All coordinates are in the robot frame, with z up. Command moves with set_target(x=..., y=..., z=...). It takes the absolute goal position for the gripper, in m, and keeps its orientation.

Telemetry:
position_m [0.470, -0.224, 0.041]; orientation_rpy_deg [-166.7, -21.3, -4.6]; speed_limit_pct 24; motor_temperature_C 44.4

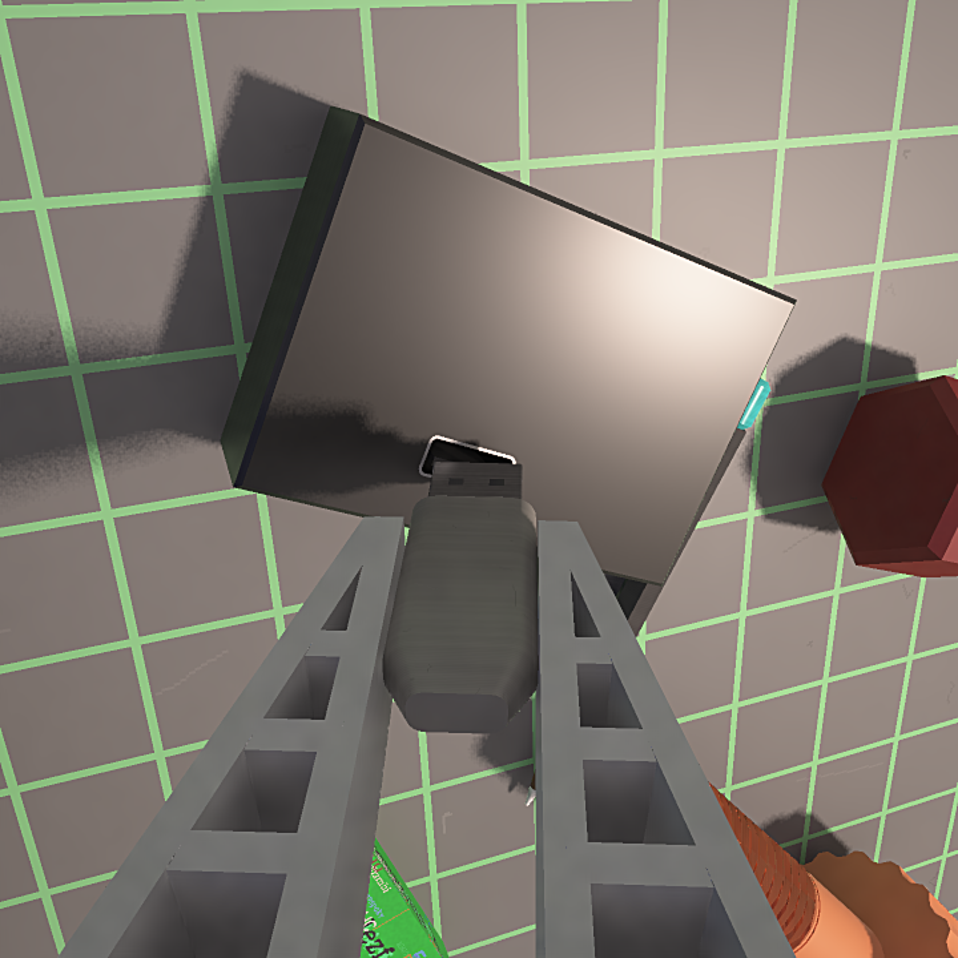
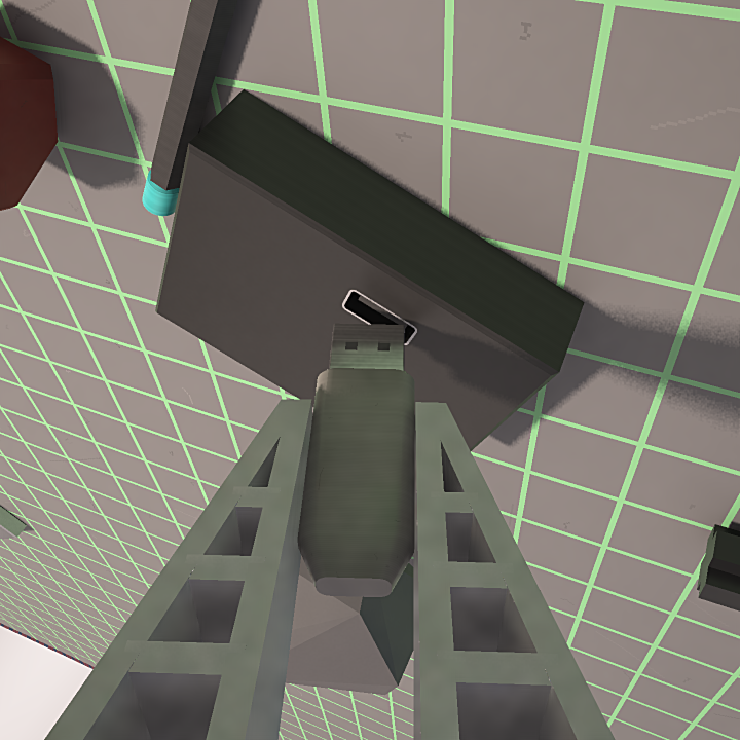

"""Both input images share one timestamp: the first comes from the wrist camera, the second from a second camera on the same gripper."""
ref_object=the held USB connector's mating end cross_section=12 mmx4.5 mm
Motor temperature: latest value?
44.4 C
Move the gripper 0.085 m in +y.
set_target(x=0.470, y=-0.139, z=0.041)
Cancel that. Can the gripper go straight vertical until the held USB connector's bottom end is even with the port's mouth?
set_target(x=0.470, y=-0.224, z=0.037)
